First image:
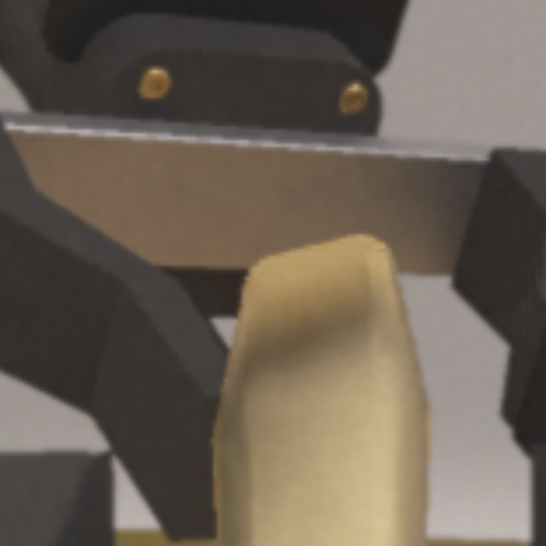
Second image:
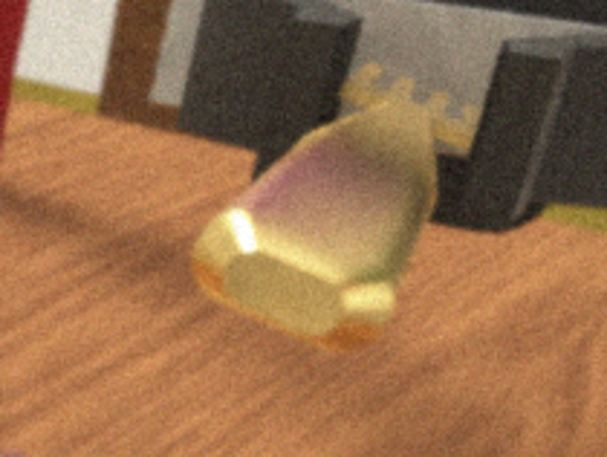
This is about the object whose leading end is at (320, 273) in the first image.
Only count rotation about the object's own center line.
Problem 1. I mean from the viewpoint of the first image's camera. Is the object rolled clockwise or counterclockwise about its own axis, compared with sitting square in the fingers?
Counterclockwise
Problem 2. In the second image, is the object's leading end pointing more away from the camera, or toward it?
Toward
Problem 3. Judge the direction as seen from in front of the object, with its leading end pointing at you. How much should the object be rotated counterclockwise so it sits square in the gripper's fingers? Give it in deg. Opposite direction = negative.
13
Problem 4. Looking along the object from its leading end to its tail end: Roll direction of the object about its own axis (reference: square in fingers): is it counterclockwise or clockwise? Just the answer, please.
Clockwise
